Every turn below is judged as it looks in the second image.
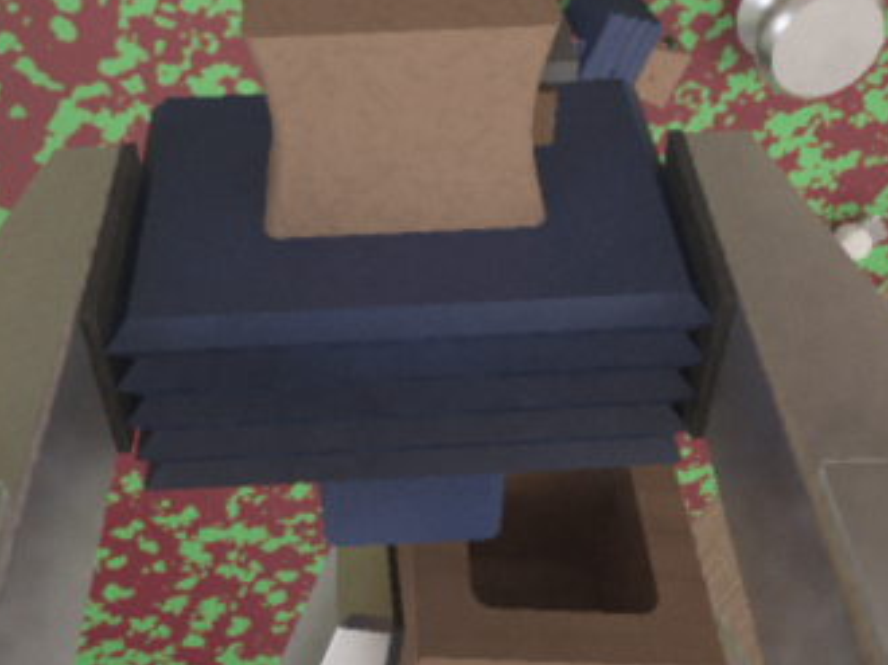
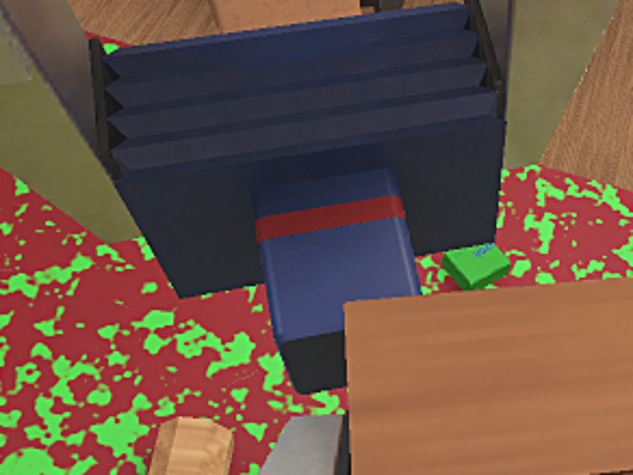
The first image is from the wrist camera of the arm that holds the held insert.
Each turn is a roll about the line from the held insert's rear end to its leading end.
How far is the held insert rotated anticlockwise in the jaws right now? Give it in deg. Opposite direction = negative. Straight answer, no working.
-2

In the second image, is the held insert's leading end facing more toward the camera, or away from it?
Toward

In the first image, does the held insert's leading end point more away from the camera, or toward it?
Away

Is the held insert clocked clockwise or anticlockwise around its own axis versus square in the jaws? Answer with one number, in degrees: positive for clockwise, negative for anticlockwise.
2
